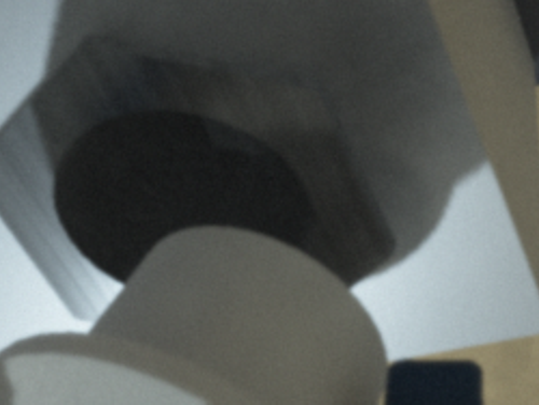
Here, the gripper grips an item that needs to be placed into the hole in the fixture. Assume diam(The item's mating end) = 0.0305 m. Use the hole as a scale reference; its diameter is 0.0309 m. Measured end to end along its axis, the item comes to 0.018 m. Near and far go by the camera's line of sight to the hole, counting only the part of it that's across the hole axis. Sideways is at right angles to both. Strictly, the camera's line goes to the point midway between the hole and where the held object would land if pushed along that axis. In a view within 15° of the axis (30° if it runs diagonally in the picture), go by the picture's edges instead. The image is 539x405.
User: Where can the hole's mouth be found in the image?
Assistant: (184, 215)
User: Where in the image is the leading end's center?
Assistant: (260, 330)
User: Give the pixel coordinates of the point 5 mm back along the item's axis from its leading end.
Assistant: (237, 373)
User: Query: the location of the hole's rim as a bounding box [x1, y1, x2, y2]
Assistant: [53, 111, 315, 305]
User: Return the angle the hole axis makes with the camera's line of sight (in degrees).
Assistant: 51 degrees
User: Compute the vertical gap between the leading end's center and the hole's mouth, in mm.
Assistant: 8 mm
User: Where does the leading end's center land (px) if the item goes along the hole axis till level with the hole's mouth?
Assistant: (279, 271)
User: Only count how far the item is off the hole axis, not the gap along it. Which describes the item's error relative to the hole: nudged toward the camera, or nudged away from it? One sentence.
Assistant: It's nudged away from the camera.
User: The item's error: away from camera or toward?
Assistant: Away from the camera.
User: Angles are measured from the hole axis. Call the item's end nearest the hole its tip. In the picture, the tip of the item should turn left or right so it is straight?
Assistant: left
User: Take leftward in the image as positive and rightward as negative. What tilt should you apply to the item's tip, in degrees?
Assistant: 12°
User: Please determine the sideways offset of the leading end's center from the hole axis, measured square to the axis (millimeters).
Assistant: 14 mm
